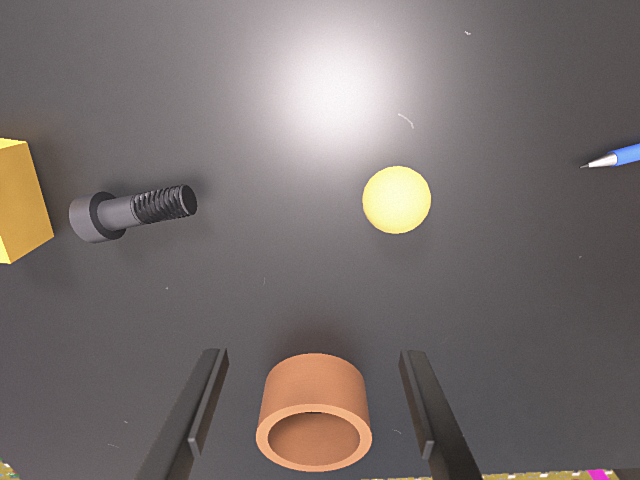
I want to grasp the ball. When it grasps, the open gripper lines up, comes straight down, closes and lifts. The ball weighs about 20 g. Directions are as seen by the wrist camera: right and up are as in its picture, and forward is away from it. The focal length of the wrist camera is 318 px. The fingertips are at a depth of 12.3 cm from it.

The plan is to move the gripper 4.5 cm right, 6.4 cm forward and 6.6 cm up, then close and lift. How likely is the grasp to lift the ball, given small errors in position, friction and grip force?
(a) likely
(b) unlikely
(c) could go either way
c
